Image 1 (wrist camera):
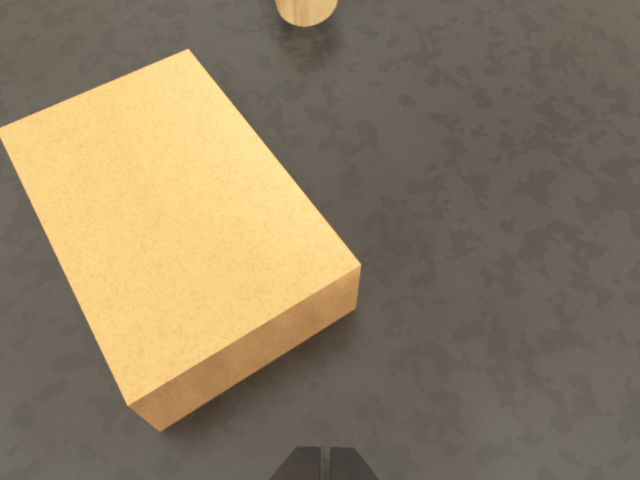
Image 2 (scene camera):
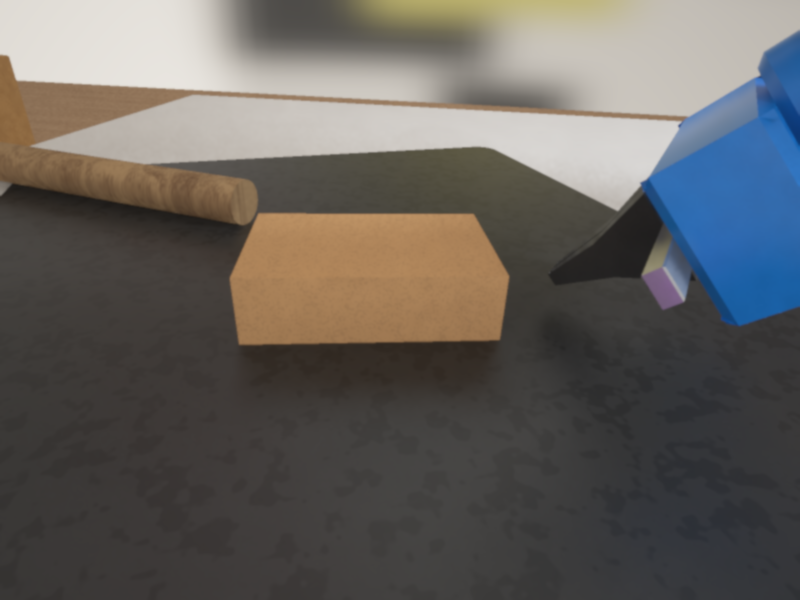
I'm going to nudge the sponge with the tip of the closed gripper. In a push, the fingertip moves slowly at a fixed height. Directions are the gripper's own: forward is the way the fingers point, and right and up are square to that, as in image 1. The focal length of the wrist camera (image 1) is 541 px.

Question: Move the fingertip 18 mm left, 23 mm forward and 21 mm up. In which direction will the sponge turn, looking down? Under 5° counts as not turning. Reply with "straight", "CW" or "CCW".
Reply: straight

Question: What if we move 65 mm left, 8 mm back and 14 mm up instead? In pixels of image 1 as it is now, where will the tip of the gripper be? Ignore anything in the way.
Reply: [0, 416]

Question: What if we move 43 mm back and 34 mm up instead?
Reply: [325, 458]

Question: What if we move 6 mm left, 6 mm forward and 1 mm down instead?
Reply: [300, 440]

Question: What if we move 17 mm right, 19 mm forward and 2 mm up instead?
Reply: [394, 398]
